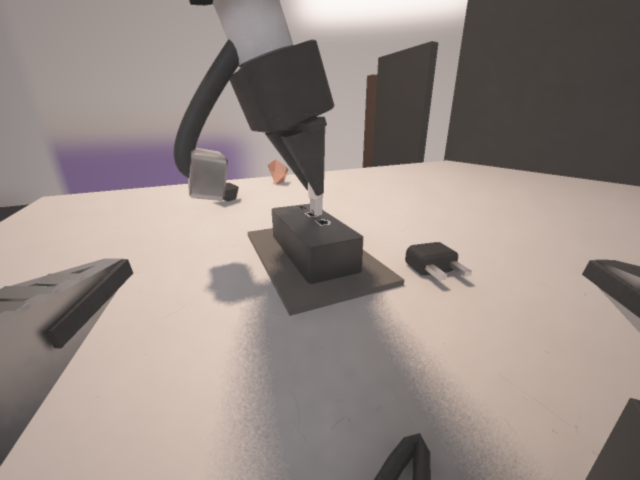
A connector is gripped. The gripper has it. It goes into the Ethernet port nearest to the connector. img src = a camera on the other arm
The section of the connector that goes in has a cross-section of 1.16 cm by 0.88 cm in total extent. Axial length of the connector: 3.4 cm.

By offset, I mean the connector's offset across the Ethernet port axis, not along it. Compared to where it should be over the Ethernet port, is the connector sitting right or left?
right

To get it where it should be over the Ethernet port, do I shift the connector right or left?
left

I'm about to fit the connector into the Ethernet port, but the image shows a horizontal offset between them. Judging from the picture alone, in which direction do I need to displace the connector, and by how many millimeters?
Left, 3.9 mm.
